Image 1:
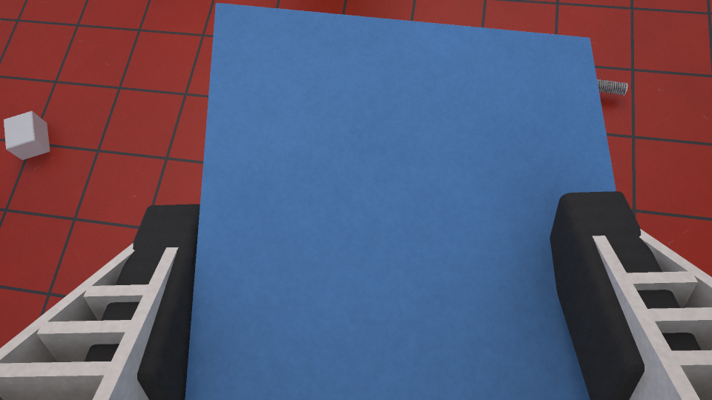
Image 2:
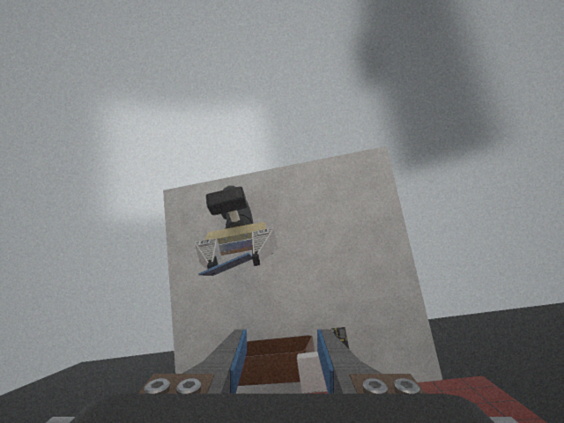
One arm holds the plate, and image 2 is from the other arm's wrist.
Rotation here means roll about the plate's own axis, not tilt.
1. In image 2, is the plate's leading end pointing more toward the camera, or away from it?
toward
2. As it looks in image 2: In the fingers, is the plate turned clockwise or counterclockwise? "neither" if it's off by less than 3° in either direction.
counterclockwise
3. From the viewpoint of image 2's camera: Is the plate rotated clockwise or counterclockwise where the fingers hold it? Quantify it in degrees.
counterclockwise, 12°
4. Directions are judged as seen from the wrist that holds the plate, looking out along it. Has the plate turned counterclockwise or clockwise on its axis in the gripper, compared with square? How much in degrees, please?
clockwise, 12°
